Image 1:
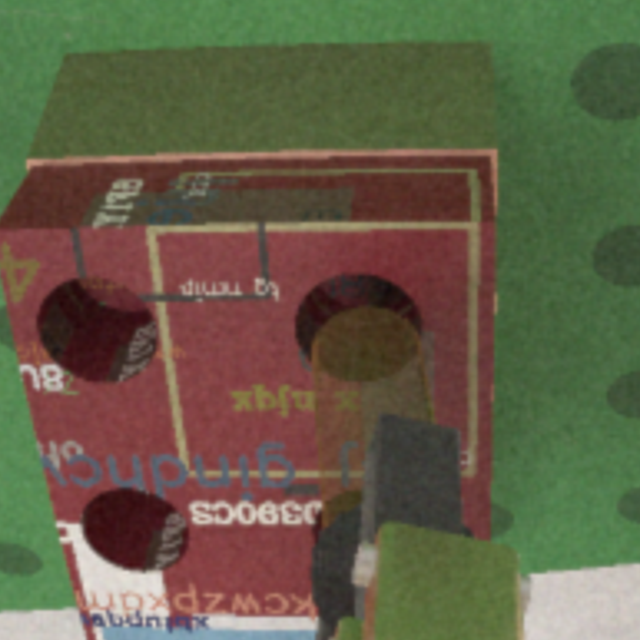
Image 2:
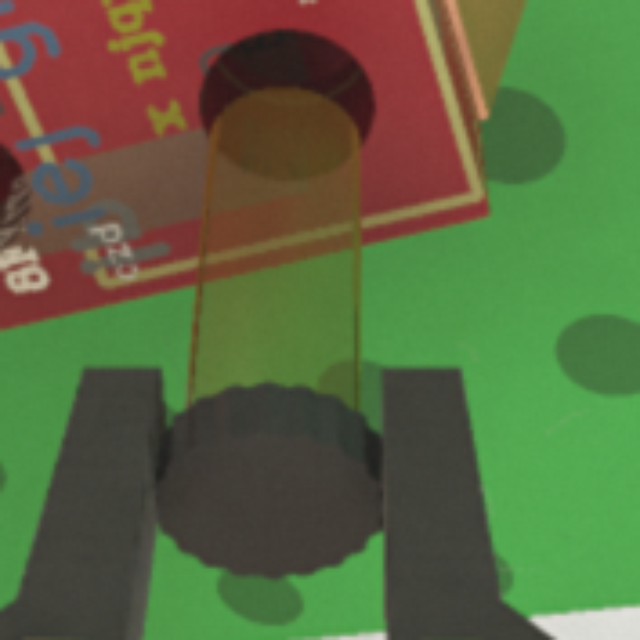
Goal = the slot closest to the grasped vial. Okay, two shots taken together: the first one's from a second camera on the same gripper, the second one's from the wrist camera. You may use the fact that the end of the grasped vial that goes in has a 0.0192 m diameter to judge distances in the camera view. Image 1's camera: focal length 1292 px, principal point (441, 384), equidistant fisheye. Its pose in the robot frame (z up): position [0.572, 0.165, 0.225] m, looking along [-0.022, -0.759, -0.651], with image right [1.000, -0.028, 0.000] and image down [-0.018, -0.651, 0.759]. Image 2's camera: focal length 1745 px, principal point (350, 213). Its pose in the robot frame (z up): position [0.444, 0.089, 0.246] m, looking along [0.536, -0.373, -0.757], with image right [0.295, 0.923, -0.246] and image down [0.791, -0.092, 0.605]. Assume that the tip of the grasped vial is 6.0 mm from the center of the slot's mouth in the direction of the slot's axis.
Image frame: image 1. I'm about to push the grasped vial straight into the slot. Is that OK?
Not yet. Swing the grasped vial's rear end 7° left, pivoting on its tip. Shift the grasped vial 1.6 mm left. Then push it straight in.
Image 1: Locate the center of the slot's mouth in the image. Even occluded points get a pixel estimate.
(358, 329)
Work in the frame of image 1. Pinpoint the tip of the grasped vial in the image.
(365, 350)
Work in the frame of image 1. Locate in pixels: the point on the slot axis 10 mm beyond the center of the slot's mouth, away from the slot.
(355, 359)
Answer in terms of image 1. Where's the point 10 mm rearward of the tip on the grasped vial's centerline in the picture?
(370, 383)
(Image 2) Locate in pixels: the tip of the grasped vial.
(285, 142)
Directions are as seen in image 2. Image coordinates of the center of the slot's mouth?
(287, 107)
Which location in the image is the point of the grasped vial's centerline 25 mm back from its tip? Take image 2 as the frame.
(279, 278)
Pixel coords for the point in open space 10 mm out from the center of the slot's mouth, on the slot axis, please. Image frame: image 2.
(284, 148)
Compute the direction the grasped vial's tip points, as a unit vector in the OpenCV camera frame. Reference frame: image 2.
[0.00, -0.67, 0.74]
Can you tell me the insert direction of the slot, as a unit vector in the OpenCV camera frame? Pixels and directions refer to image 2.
[0.00, -0.57, 0.82]
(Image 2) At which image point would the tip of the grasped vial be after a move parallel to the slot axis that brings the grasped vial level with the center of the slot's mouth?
(286, 118)
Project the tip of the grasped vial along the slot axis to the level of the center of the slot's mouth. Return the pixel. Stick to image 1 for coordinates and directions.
(367, 331)
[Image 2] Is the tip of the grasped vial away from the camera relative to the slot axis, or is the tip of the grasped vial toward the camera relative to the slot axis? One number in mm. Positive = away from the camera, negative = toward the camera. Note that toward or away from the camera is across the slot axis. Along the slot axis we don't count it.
1.7
